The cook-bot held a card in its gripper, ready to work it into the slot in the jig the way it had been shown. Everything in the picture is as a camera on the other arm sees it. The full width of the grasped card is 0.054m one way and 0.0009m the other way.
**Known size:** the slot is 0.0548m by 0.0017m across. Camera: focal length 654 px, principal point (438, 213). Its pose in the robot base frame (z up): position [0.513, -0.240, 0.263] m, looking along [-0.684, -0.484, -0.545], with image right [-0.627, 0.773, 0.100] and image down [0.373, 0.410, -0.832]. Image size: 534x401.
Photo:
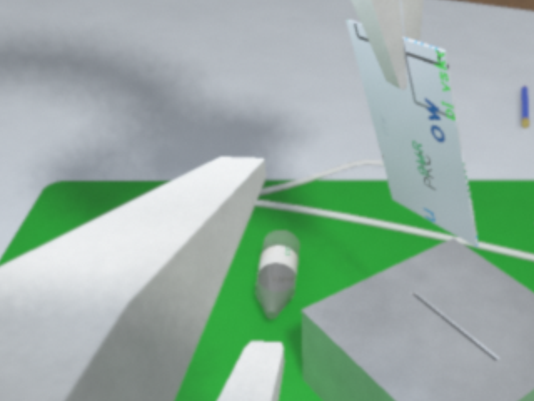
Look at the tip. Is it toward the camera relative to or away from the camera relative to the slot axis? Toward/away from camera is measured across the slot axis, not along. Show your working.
Tip at (433, 221), slot at (452, 324)
Gap along the axis ≈ 47.5 mm
Pushed straight in, it lands at (423, 305)
Its miss has a component of 14.7 px away from the camera
Scale that way ≈ 1.46 px/mm
Offset = 14.7 / 1.46 = 10.1 mm
So: Away

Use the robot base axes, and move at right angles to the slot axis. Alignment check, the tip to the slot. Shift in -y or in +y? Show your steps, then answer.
Move right ≈ 14.6 mm, along [-0.56, 0.83, 0.00]
Move away from the camera ≈ -10.1 mm, along [-0.83, -0.56, 0.00]
y: 14.6 × 0.83 + -10.1 × -0.56 = 17.8 mm
So: +y

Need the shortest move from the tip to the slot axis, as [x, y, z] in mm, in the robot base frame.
[0.2, 17.8, 0.0]

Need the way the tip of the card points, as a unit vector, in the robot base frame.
[-0.24, 0.14, -0.96]

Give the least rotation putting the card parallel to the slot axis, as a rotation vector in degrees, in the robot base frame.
[-8, -14, 0]

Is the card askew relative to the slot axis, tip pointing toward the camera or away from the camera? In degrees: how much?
Away, 7°

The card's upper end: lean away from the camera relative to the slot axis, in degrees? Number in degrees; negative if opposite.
-7

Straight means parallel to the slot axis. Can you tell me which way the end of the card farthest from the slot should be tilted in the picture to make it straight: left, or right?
Right

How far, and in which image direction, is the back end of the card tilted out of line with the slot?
14° to the left

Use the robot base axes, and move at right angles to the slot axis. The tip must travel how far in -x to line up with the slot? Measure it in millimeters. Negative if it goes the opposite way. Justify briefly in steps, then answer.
Move right ≈ 14.6 mm, along [-0.56, 0.83, 0.00]
Move away from the camera ≈ -10.1 mm, along [-0.83, -0.56, 0.00]
x: 14.6 × -0.56 + -10.1 × -0.83 = 0.2 mm
So: -0.2

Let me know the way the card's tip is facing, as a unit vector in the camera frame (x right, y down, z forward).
[0.16, 0.77, 0.62]

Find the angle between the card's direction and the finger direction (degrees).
6°

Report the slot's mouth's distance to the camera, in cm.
30.3 cm

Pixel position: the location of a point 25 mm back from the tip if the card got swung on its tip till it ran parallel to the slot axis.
(438, 171)

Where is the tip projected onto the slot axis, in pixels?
(465, 239)
